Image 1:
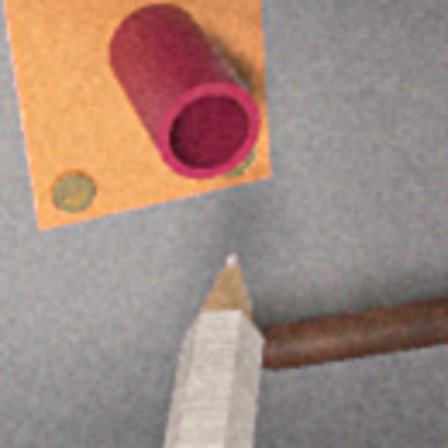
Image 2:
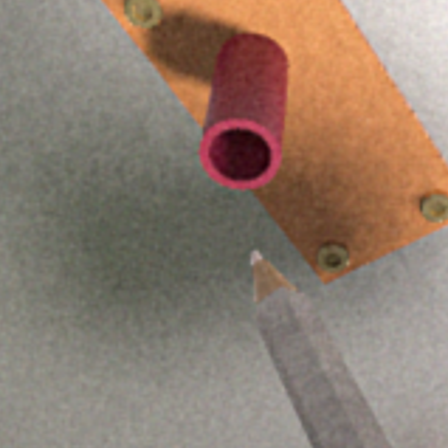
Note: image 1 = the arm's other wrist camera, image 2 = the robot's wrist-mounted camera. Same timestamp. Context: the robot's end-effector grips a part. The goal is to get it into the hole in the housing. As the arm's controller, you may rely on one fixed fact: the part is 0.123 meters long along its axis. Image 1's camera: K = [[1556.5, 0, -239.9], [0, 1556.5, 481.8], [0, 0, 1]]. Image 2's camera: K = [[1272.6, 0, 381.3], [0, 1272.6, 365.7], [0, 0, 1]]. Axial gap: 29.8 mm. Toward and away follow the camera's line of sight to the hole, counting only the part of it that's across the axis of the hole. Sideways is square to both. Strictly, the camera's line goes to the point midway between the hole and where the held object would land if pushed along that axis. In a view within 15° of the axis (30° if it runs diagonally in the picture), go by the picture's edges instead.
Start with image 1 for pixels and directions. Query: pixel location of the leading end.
(234, 256)
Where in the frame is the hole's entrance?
(208, 132)
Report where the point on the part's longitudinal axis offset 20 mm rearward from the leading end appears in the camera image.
(220, 354)
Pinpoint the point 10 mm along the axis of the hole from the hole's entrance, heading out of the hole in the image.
(231, 166)
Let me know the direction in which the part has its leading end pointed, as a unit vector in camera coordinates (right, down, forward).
[0.30, -0.60, 0.74]
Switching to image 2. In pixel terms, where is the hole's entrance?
(240, 155)
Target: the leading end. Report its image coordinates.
(253, 252)
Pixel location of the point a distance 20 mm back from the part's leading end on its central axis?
(288, 323)
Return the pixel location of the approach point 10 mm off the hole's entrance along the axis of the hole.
(235, 190)
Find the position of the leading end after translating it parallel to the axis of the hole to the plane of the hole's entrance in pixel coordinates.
(265, 139)
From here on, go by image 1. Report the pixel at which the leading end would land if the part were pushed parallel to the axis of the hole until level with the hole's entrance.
(168, 144)
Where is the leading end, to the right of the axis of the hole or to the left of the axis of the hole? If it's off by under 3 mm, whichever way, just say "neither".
Left
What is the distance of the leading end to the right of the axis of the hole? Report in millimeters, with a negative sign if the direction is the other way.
-4.8
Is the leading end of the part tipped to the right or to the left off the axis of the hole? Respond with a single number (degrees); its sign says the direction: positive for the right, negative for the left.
17
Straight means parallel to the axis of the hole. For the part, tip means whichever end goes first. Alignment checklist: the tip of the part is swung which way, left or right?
right
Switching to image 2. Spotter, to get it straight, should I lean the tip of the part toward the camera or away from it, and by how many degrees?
Toward the camera, 11°
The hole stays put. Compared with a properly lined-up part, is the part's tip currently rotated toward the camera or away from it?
The tip is rotated 11° away from the camera.
